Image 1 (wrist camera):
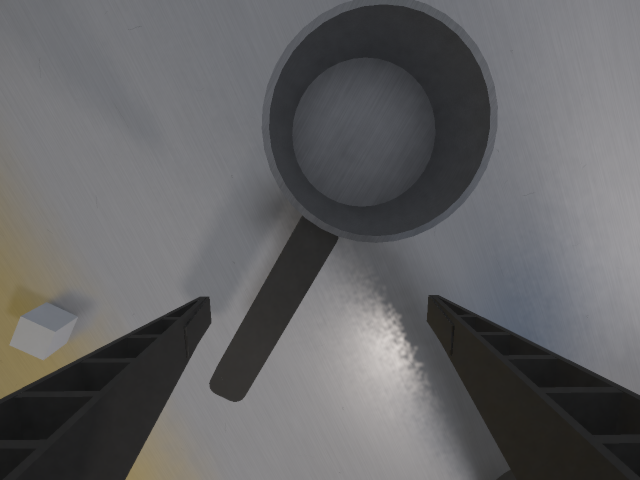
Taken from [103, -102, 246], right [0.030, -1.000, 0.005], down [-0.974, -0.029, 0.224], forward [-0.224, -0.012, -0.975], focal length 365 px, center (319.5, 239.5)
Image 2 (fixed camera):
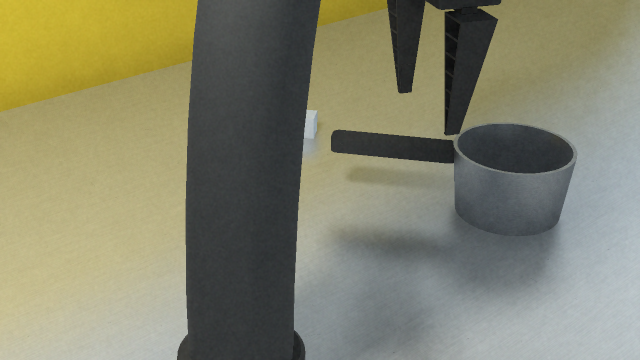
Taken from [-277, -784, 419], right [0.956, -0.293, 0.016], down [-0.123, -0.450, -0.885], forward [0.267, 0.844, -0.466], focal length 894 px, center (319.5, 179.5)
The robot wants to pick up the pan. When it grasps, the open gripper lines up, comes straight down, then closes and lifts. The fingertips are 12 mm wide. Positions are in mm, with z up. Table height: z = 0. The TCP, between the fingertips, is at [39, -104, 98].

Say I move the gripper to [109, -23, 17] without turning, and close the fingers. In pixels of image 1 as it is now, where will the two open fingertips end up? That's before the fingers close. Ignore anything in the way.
[110, 143] and [265, 142]

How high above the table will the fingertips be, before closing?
17 mm

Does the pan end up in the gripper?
No.

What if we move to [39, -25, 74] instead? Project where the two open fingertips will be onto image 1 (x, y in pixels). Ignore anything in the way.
[65, 285] and [254, 284]

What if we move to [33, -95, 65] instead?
[210, 292] and [389, 291]

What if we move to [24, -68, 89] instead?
[140, 328] and [342, 327]

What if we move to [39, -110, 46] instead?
[246, 272] and [410, 271]
